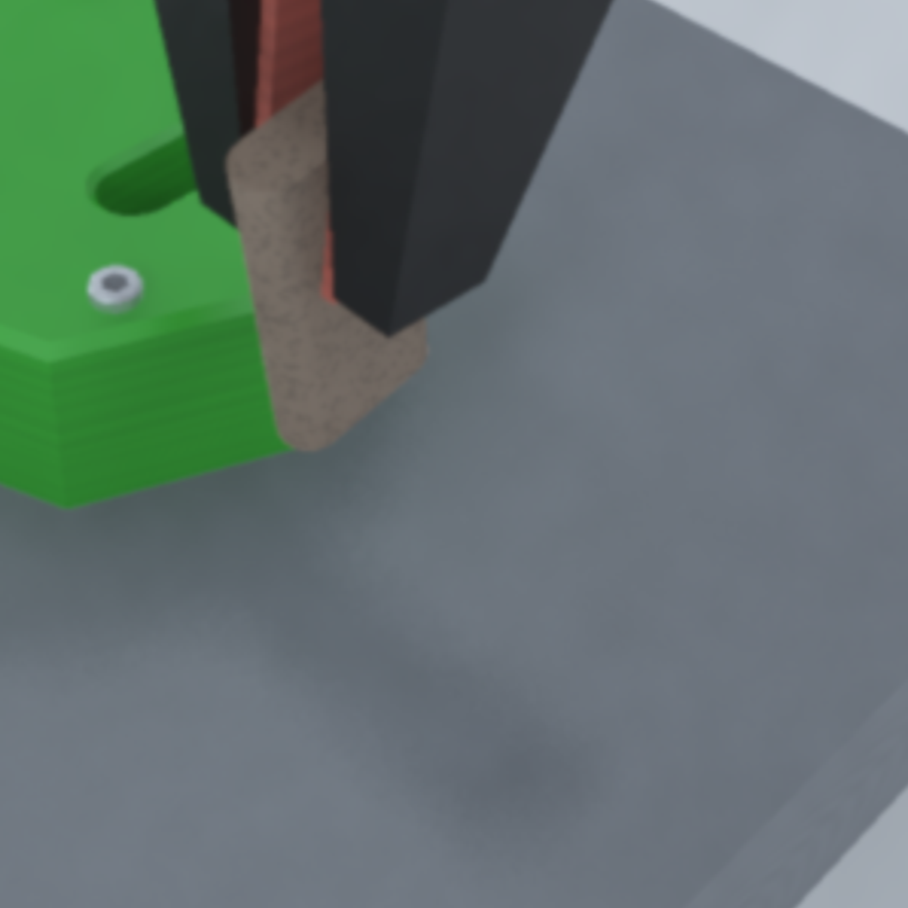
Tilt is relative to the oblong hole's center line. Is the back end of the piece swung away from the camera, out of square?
No

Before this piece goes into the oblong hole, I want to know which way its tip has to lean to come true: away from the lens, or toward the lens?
Toward the lens

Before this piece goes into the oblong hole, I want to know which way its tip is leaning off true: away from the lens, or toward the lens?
Away from the lens

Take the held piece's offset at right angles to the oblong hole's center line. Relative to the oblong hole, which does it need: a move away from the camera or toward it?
away

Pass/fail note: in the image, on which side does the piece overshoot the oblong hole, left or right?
Right

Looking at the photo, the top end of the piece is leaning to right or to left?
left

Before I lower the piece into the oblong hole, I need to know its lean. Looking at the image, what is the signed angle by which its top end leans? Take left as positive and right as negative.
6.5°
